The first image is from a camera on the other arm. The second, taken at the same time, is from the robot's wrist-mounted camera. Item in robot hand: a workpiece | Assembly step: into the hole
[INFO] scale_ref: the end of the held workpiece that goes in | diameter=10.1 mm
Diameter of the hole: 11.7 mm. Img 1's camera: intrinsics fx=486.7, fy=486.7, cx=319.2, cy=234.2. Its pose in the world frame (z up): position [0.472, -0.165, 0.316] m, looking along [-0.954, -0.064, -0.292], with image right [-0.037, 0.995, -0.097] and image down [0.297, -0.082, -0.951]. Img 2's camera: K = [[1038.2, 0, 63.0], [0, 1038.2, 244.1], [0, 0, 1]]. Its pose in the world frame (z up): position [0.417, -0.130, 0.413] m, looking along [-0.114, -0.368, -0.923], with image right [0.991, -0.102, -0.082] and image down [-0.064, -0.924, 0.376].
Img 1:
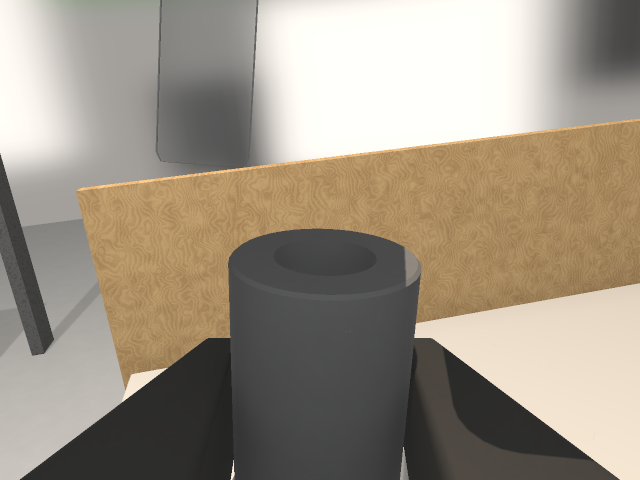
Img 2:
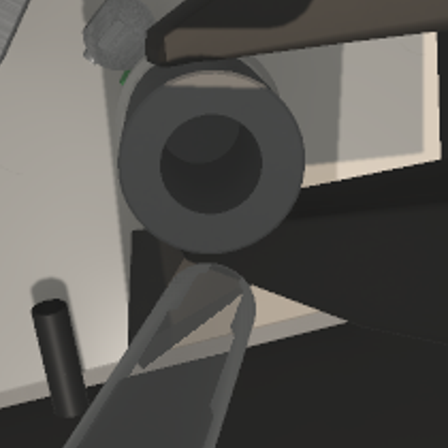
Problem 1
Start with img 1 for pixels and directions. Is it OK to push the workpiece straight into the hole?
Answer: No. Swing the workpiece's back end 4° left and 10° to the near side, pivoting on its tip. Move the workpiece 13.4 mm right and 3.3 mm to the near side. Then push it straight in.
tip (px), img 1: [203, 164]
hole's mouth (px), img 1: [324, 255]
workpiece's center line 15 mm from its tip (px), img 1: [209, 22]
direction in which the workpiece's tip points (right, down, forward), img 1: [-0.07, 0.99, 0.13]
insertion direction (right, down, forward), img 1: [-0.03, 0.95, 0.31]
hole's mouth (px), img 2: [210, 164]
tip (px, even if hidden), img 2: [210, 305]
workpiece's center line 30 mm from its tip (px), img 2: [162, 407]
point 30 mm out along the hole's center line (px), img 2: [228, 226]
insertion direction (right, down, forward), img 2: [0.09, -0.25, 0.96]
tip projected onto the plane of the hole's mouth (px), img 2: [206, 279]
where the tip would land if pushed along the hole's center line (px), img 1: [206, 247]
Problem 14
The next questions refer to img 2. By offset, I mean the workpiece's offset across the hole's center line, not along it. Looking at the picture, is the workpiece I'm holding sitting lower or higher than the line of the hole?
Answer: lower
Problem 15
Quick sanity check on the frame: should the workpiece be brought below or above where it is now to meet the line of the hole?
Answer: Above
